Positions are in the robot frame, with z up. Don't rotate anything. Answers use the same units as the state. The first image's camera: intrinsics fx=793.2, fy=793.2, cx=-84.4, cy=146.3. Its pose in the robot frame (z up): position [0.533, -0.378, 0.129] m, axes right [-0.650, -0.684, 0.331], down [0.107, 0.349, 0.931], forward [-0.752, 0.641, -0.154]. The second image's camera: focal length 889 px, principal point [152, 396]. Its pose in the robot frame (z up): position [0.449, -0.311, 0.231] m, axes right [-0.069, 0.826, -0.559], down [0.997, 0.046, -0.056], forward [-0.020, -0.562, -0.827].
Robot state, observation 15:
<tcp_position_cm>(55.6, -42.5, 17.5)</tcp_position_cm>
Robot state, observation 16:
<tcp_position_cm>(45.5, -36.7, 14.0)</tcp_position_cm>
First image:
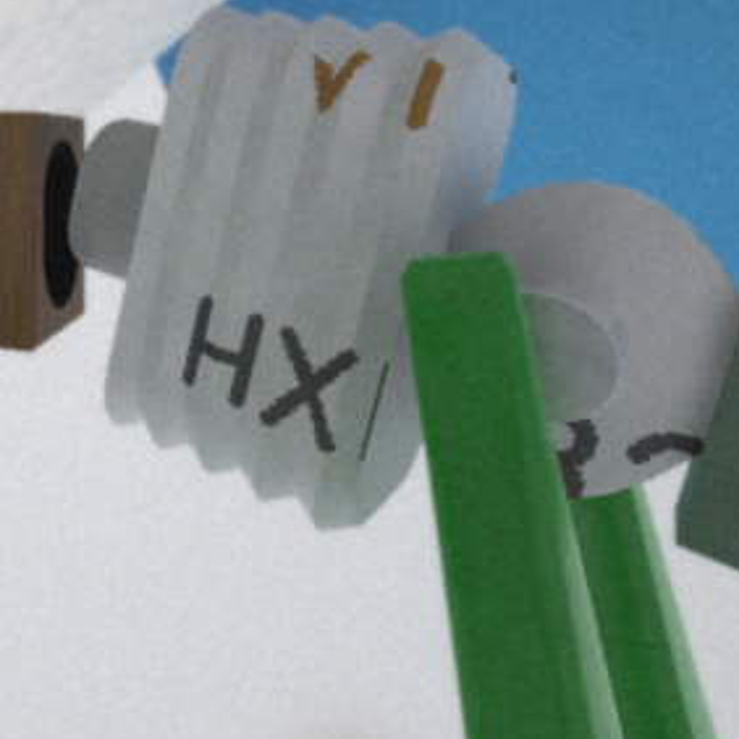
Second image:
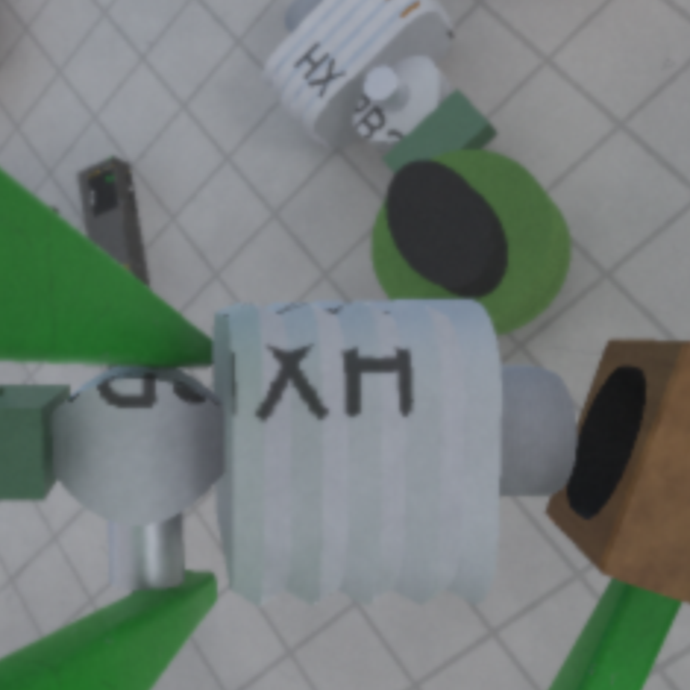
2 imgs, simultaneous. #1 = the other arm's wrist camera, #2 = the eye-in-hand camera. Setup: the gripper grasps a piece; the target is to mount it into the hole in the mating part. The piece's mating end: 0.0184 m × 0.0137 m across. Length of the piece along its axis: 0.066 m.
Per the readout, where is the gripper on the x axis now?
45.5
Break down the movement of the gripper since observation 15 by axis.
(-10.1, 5.8, -3.5)
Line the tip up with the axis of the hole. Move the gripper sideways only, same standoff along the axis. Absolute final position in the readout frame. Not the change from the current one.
(45.5, -36.5, 14.4)
